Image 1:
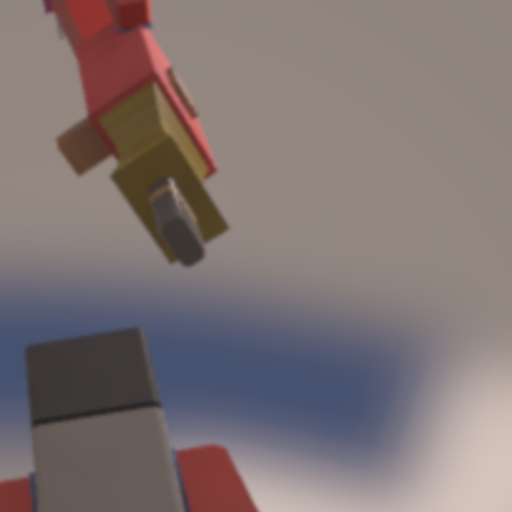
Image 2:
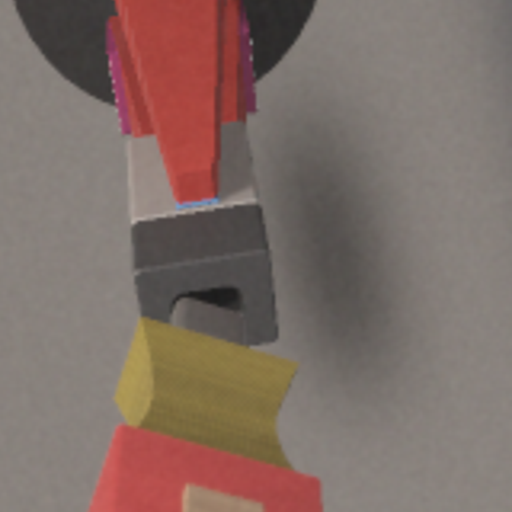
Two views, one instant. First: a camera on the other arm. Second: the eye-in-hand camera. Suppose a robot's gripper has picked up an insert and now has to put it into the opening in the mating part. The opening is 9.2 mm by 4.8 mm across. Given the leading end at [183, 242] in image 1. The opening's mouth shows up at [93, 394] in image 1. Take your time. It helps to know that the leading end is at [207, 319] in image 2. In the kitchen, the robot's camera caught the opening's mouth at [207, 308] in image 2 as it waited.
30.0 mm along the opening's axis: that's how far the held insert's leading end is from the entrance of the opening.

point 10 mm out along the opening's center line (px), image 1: [86, 345]
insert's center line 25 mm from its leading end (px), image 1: [161, 170]
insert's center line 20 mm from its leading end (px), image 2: [204, 416]
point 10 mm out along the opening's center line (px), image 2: [212, 346]
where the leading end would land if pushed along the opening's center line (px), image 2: [193, 200]
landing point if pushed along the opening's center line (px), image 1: [220, 372]
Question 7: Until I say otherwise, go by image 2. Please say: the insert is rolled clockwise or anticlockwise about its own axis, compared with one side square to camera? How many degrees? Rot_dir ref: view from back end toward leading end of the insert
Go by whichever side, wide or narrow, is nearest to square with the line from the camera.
clockwise, 16°
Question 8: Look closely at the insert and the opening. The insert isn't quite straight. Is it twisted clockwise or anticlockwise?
clockwise
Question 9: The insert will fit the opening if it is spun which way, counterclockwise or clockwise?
counterclockwise
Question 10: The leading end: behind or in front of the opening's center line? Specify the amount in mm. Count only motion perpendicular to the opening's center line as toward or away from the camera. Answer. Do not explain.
in front, 16.0 mm
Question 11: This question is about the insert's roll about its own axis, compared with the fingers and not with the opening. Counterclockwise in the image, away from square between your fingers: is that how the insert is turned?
No
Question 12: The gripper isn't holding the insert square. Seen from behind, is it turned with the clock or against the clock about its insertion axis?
It's turned with the clock.
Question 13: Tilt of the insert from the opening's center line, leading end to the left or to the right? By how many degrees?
right, 5°
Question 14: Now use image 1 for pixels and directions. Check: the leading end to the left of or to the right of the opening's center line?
right
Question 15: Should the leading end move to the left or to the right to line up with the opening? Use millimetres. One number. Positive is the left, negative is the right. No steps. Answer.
16.0
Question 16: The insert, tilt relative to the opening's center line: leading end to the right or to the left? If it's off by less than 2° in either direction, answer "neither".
neither
